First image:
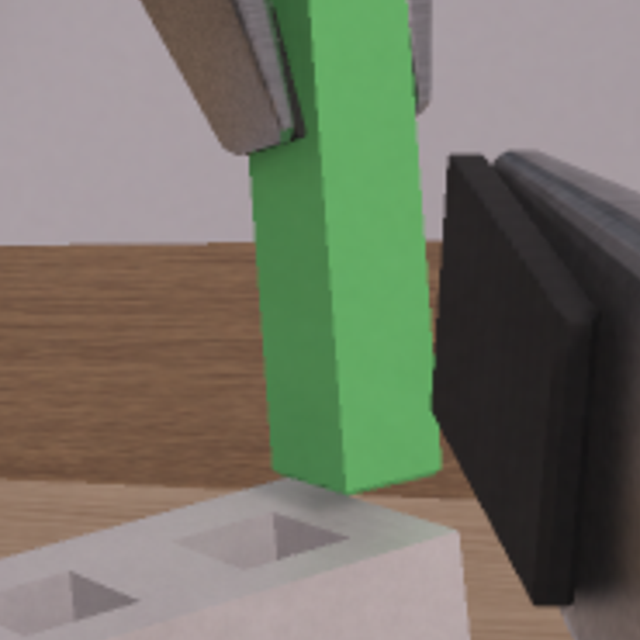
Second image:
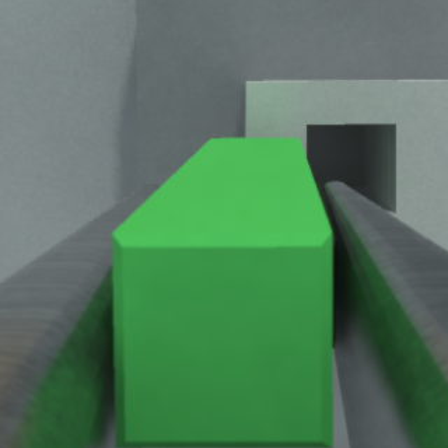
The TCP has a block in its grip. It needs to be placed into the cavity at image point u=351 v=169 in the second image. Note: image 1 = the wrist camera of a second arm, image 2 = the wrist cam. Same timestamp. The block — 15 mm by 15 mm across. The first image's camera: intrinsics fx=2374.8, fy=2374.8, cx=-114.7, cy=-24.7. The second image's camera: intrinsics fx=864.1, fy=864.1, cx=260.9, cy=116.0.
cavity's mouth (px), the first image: (258, 539)
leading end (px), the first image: (356, 475)
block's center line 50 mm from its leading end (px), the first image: (327, 83)
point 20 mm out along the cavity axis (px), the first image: (241, 380)
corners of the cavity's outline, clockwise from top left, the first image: (169, 541), (272, 511), (350, 538), (244, 570)
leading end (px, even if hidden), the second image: (255, 181)
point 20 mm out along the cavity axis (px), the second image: (368, 182)
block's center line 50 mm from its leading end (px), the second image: (244, 235)
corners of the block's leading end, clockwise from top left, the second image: (216, 142), (294, 142), (295, 219), (217, 220)
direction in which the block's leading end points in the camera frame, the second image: [0.02, -0.05, 1.00]
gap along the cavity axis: 3.9 mm
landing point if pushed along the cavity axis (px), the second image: (255, 178)
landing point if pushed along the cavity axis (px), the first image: (359, 505)

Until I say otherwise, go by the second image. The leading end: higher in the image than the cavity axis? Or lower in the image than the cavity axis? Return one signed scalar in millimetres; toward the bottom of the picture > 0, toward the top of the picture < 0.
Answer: 1.7

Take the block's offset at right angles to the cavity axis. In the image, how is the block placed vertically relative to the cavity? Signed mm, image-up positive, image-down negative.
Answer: -1.7 mm

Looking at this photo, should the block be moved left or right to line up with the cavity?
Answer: It should be moved right.

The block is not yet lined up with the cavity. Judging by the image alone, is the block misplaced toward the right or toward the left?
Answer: Toward the left
